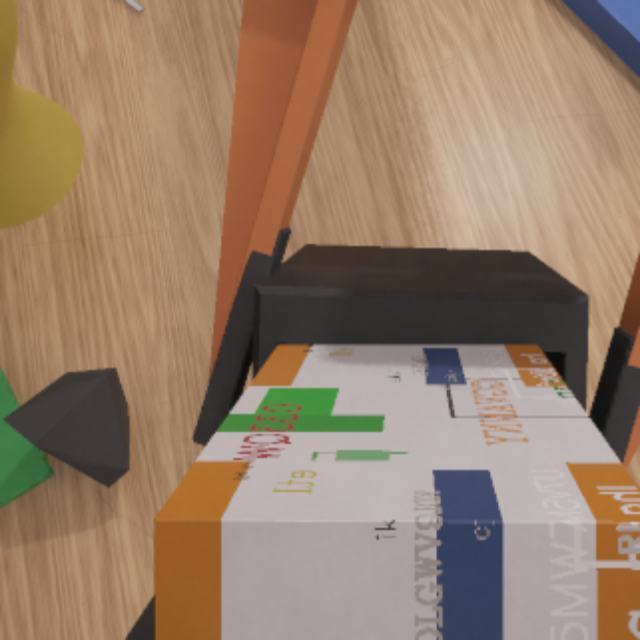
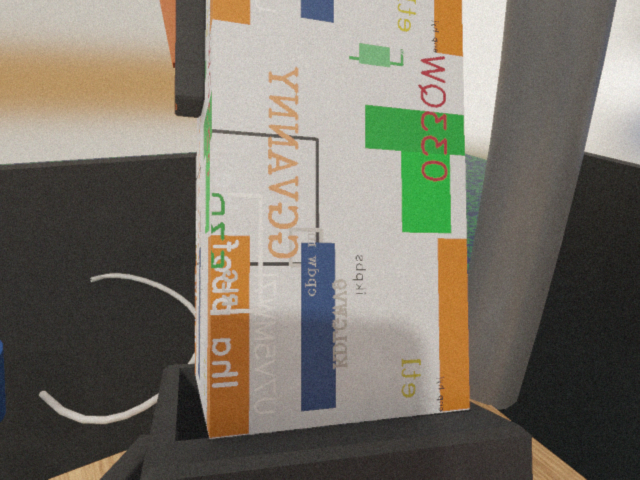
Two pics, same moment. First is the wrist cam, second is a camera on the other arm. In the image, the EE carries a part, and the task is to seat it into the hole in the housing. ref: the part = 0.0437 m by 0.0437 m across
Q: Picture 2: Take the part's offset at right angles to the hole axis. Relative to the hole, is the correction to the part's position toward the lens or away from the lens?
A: Away from the lens
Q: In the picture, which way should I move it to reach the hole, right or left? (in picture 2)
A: left
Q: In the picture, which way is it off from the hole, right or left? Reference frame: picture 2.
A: right
